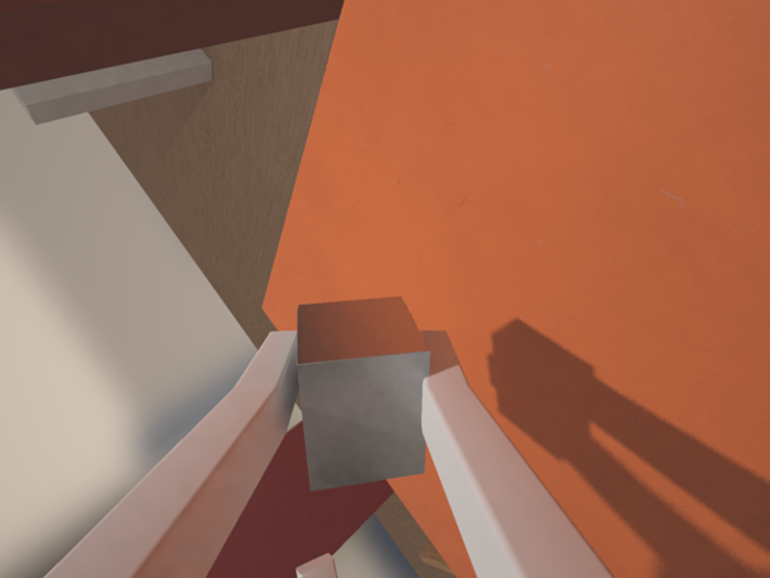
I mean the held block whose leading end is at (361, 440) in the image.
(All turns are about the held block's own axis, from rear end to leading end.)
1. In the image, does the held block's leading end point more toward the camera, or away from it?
away

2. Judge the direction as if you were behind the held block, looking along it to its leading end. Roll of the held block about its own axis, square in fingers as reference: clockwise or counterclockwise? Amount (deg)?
11° counterclockwise
